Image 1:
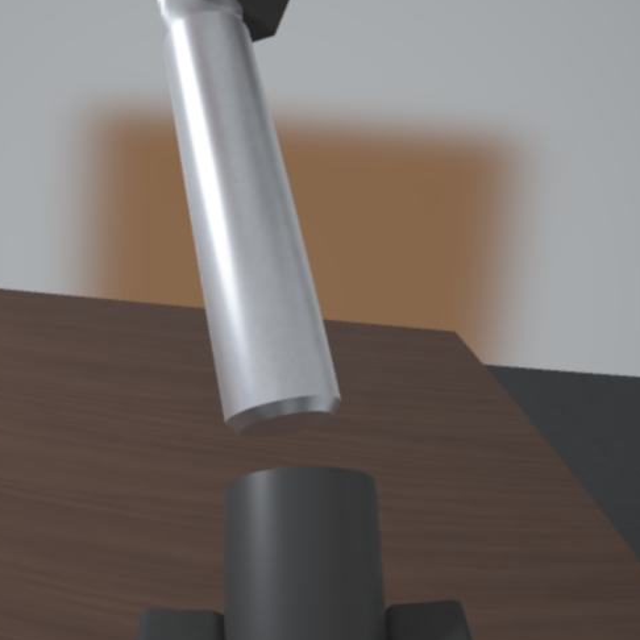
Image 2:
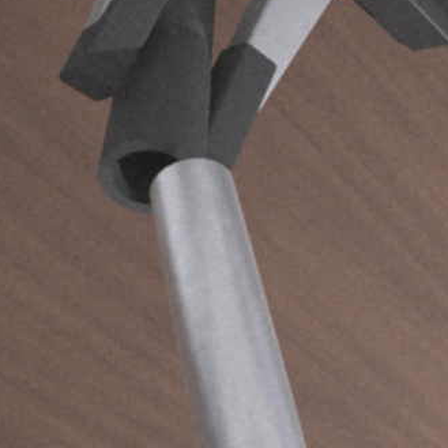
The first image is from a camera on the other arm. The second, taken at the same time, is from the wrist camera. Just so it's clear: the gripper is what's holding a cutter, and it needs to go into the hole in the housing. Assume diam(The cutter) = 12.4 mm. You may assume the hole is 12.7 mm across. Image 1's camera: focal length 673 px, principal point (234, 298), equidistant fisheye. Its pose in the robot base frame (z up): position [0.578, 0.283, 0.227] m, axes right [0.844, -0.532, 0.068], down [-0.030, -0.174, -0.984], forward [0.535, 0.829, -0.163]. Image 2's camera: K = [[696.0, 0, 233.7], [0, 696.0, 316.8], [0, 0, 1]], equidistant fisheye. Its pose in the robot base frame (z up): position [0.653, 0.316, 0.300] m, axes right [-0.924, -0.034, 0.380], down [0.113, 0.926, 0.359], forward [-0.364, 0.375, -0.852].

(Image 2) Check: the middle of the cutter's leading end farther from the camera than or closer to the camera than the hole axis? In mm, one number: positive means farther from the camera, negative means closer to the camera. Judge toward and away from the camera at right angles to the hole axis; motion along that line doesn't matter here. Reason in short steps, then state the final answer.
Image 2: leading end at (190, 182), hole at (151, 178)
Image 1: leading end at (285, 425), hole at (300, 488)
Let g be the gap along the axis, d the offset away from image 2's camera, and s the offset to the right in image 2
s ≈ 6.1 mm
In image 2 it looks -0.1 mm out along the axis: 0.73 g + 0.69 d - 0.03 s = -0.1
In image 1 it looks 6.7 mm out along the axis: 0.97 g - 0.2 d + 0.17 s = 6.7
Solving: g = 4.8 mm, d = -5.0 mm
=> -5.0
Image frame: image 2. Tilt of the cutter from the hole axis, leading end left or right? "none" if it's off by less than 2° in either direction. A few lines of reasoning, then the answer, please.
Leading end at (190, 182)
30 mm back along its center line: (230, 357)
If it were straight, that would be at (178, 360)
The difference has a component of 51.6 px right
At about 8.05 px/mm, that's 51.6 / 8.05 = 6.4 mm
Its back end leans asin(6.4 / 30) = 12° that way, so its leading end points left
=> Left
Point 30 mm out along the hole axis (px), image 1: (290, 266)
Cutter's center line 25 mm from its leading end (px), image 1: (243, 219)
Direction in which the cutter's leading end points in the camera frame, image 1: [0.17, 0.90, -0.39]
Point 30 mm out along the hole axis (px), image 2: (132, 342)
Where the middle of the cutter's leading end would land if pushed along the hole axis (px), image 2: (192, 159)
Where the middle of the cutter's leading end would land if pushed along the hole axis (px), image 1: (287, 469)
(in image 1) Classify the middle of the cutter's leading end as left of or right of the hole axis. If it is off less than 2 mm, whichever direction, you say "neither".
neither
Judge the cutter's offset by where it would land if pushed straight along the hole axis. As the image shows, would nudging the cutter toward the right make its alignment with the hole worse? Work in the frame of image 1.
No
